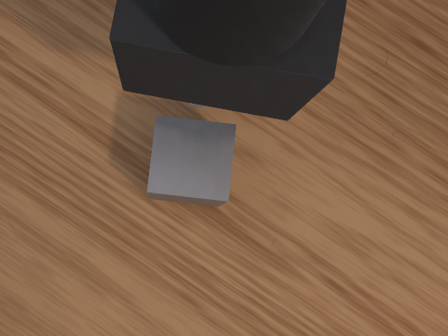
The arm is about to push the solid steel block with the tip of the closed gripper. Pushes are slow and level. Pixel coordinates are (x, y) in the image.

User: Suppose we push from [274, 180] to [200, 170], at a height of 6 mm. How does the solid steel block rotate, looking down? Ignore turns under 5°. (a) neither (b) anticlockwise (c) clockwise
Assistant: a
